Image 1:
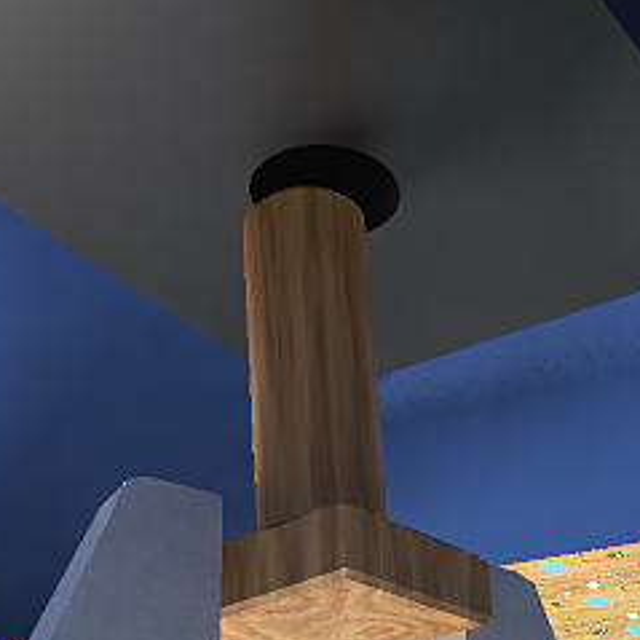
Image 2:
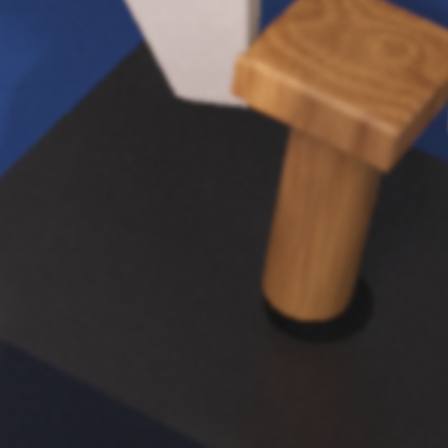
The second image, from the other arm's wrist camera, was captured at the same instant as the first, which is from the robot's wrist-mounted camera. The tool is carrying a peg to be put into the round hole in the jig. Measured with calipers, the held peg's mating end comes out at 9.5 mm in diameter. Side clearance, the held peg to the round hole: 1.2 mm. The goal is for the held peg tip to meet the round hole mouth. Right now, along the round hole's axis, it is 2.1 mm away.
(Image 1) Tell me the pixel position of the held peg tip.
[303, 216]
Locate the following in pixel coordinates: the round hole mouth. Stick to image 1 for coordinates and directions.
[324, 194]
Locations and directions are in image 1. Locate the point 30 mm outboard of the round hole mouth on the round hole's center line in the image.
[301, 550]
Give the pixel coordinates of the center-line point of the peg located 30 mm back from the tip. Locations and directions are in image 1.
[326, 579]
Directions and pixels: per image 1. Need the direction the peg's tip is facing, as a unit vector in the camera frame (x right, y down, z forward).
[-0.06, -0.95, 0.30]
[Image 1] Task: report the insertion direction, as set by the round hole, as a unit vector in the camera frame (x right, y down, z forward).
[0.05, -0.95, 0.31]
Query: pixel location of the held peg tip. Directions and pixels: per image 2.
[306, 291]
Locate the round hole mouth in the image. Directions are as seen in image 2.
[318, 301]
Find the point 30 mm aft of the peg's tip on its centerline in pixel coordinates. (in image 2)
[352, 77]
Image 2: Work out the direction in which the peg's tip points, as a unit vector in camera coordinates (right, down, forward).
[-0.13, 0.59, 0.80]
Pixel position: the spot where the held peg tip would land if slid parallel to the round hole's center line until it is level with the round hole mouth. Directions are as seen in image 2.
[305, 304]
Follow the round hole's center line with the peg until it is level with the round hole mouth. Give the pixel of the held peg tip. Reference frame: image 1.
[305, 193]
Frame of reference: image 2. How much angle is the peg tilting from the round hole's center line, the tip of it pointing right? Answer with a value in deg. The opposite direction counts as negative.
-6.3
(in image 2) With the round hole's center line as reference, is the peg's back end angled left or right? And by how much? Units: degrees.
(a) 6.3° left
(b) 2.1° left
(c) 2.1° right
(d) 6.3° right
d
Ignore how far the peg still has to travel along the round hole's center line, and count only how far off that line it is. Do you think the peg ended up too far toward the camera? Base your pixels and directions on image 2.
Yes
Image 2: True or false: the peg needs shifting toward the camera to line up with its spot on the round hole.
False
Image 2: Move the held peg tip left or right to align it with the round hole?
right
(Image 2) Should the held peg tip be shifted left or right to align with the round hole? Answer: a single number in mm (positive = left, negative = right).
-1.4
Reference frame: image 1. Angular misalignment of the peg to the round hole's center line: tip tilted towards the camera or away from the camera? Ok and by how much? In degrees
towards, 0.6°
